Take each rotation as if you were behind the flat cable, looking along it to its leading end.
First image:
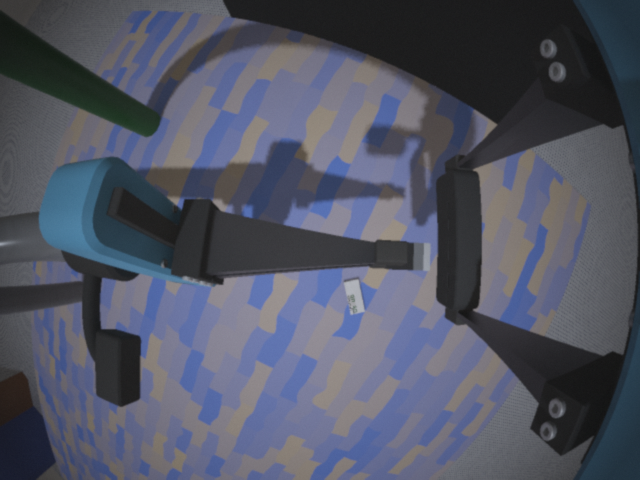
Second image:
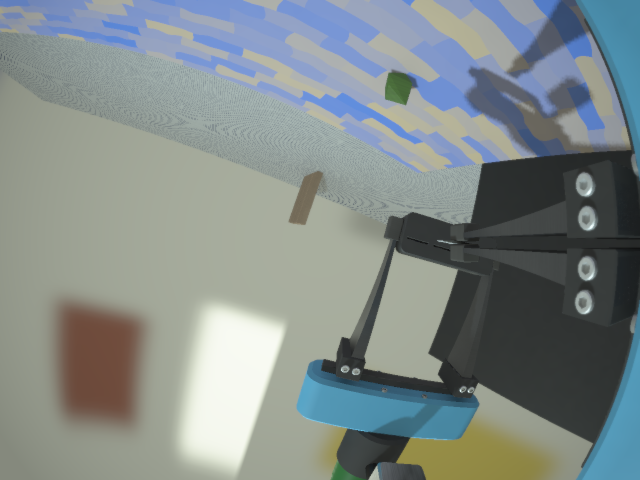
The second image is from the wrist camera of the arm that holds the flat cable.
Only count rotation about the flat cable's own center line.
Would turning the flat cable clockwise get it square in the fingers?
no
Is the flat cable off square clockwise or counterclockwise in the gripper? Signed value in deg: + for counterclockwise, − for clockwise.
-10
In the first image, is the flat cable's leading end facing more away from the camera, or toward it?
away
